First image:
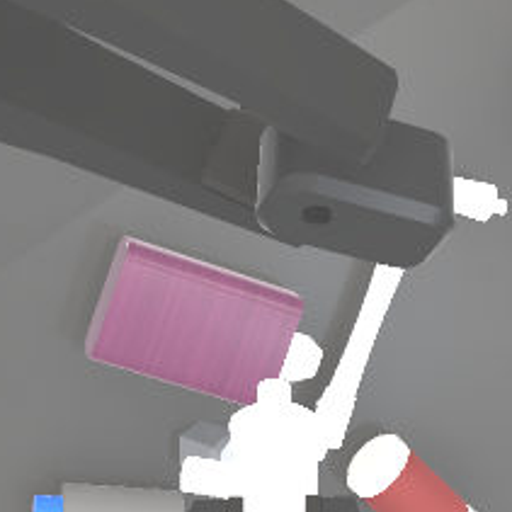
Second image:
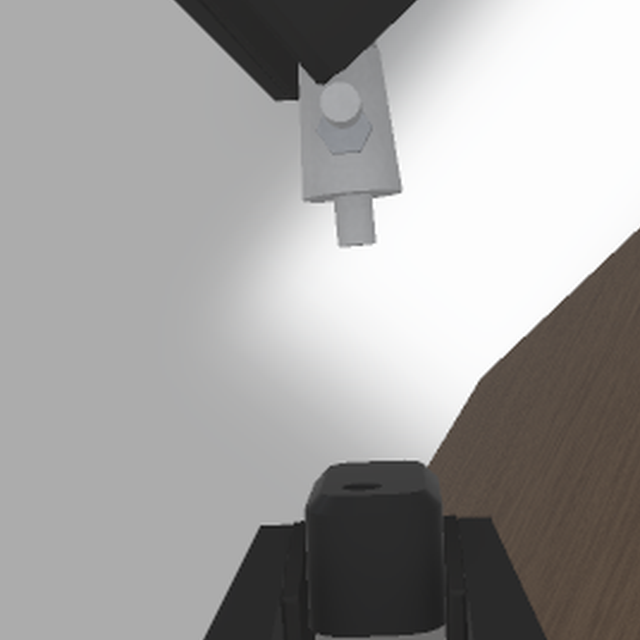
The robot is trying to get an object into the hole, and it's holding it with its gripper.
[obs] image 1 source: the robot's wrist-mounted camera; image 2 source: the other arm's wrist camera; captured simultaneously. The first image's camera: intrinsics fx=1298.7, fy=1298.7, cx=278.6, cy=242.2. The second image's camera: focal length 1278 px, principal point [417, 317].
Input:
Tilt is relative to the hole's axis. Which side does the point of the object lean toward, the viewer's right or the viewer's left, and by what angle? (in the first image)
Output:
The viewer's left, 3°
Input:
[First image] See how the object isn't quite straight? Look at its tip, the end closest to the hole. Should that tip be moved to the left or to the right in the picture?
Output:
Right
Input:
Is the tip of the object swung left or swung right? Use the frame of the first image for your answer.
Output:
It's swung left.
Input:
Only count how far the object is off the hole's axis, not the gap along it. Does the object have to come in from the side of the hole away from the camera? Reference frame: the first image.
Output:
No
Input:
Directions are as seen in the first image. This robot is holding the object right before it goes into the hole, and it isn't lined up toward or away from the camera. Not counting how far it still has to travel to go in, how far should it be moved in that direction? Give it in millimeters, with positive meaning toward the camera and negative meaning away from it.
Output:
-1.1 mm
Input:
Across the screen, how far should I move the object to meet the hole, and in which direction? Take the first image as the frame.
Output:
4.9 mm to the right
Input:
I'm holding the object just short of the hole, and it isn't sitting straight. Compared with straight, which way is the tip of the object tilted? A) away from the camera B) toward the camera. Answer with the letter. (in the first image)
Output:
A
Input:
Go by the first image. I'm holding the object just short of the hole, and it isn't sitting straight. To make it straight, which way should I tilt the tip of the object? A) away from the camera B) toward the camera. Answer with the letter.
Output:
B
